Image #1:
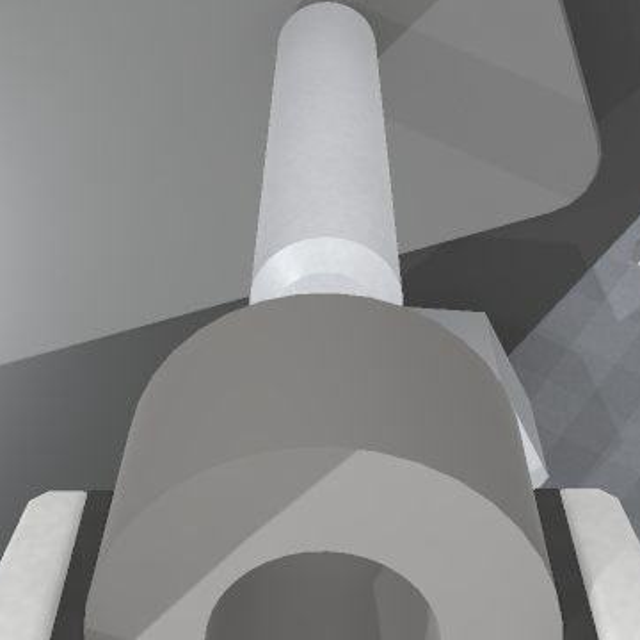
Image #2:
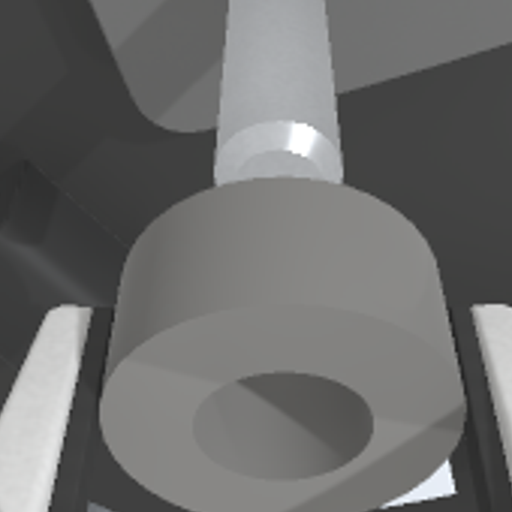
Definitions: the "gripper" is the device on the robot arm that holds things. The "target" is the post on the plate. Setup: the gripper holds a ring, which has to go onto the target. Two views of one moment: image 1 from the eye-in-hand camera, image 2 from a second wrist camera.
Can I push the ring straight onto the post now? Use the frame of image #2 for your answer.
Yes. It's lined up and straight, so slide it straight on.
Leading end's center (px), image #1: (325, 462)
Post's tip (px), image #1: (326, 319)
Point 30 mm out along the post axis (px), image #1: (325, 636)
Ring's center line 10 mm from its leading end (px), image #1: (323, 581)
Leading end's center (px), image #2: (280, 299)
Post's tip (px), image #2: (278, 186)
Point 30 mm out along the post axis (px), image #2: (281, 419)
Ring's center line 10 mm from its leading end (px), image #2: (282, 385)
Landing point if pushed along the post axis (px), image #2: (279, 186)
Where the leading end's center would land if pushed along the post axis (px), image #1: (325, 318)
